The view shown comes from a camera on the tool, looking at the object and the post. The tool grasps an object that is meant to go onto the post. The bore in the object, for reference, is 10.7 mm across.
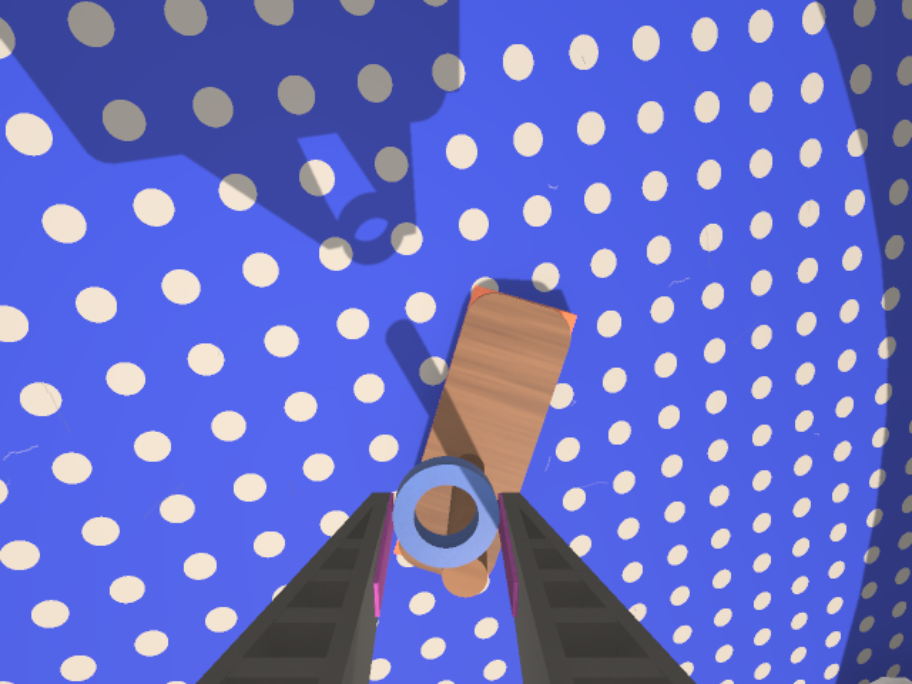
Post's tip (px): (464,576)
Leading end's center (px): (445,505)
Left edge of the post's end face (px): (442,574)
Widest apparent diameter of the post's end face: 46 px
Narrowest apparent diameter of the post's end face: 42 px
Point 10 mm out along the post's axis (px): (463,609)
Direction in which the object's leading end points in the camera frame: [-0.03, -0.08, 1.00]
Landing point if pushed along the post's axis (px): (449,476)
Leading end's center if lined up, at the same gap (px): (462,617)
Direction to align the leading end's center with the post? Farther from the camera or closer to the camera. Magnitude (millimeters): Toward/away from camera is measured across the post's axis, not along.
21.1 mm farther
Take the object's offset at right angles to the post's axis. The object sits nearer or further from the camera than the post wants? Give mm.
Nearer, 21.1 mm.
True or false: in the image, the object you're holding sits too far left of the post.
True
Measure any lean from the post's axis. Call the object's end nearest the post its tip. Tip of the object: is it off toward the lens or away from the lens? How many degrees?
Away from the lens, 5°
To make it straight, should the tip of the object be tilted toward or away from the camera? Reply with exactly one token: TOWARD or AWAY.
TOWARD
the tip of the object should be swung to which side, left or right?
right
